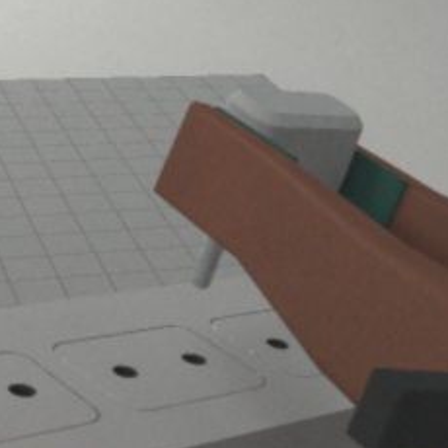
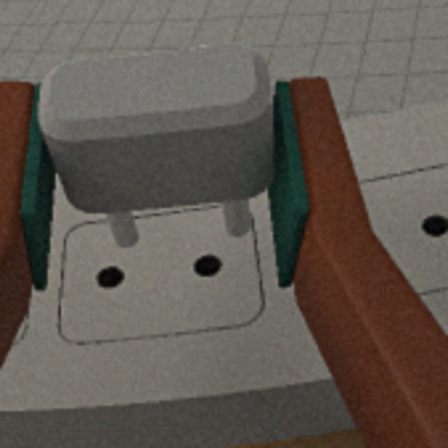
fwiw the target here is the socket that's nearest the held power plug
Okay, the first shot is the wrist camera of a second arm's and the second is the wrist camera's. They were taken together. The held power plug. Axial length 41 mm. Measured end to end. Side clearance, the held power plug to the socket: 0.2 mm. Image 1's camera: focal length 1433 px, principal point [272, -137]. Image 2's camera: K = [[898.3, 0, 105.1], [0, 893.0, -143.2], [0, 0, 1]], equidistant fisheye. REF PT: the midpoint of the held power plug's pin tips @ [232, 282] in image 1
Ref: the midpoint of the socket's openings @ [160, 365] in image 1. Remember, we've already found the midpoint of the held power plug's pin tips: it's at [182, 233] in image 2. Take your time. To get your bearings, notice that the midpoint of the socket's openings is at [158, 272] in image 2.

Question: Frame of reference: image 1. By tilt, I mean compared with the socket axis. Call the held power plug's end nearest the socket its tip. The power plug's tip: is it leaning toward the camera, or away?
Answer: away
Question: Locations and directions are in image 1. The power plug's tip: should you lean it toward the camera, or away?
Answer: toward
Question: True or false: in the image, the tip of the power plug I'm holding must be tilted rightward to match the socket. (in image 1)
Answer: True
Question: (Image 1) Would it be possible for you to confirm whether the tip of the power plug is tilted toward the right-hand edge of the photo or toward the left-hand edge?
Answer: It is tilted toward the left-hand edge.
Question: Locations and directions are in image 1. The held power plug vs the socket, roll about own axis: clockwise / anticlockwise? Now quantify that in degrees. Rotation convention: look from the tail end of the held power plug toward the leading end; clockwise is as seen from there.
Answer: clockwise, 0.9 degrees
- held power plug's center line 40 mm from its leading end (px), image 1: [298, 108]
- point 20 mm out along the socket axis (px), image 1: [180, 273]
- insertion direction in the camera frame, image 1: [-0.21, 0.98, 0.06]
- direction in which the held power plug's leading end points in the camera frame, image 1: [-0.34, 0.93, 0.14]
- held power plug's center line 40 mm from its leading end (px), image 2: [152, 87]
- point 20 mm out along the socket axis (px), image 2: [140, 207]
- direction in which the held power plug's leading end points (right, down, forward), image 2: [0.16, 0.81, 0.56]
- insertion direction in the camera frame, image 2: [0.20, 0.88, 0.43]
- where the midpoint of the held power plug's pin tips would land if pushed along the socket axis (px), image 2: [198, 300]
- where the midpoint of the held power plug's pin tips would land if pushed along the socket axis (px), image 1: [211, 377]
